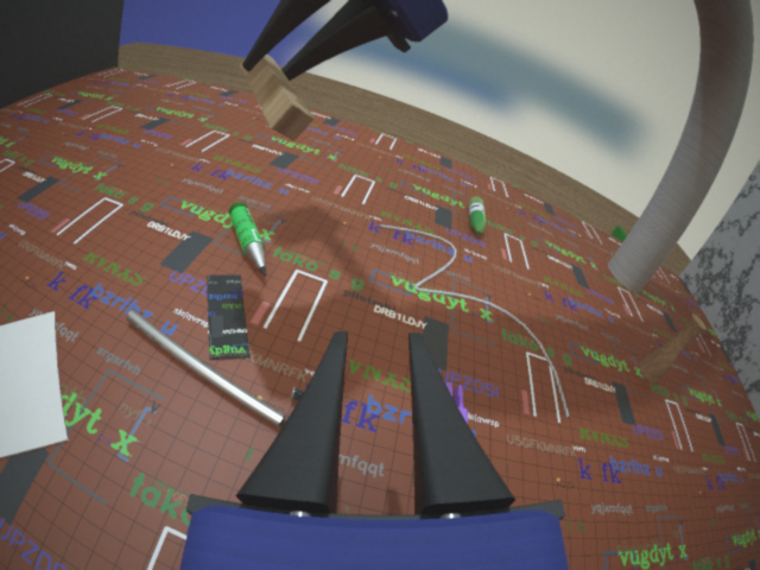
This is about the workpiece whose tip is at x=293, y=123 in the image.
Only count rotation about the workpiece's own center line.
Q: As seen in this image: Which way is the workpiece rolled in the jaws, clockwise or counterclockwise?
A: Counterclockwise
